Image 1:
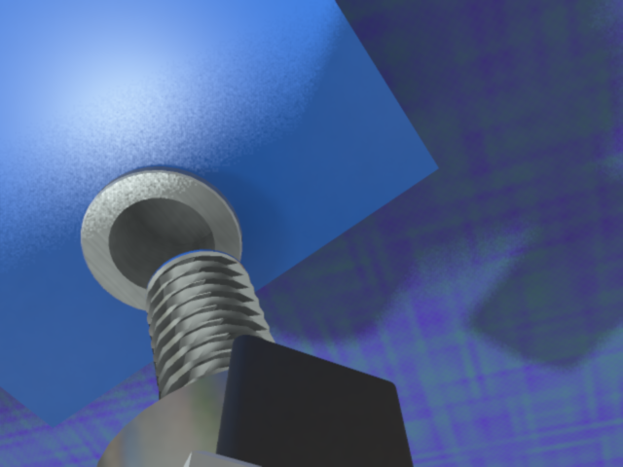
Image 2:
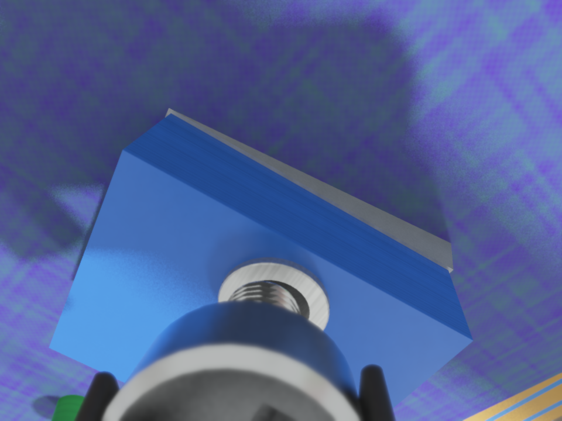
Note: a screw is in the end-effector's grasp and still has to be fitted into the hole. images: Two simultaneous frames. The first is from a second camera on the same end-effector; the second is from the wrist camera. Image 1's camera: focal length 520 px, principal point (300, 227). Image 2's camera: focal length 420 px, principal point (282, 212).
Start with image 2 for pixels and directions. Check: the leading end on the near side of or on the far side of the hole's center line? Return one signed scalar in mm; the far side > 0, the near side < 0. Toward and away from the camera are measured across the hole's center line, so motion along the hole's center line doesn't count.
-9
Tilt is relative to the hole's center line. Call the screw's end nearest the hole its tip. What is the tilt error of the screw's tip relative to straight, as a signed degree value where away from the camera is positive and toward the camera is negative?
+19°
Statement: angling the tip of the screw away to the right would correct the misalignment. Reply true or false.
true
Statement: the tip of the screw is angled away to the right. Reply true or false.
false
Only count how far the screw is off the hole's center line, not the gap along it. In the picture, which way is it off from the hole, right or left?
left
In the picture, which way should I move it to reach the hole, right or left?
right
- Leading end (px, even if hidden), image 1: (198, 288)
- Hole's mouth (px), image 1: (162, 246)
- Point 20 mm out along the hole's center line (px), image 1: (143, 296)
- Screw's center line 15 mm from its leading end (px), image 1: (213, 347)
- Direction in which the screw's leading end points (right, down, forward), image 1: [-0.32, -0.56, 0.76]
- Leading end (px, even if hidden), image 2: (262, 316)
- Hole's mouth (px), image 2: (272, 309)
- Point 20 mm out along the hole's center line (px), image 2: (260, 364)
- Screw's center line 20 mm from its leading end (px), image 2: (254, 357)
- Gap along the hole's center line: 12 mm
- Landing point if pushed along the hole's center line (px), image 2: (269, 285)
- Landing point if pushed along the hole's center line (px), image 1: (204, 259)
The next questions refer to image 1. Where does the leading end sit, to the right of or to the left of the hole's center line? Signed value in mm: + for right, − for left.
9
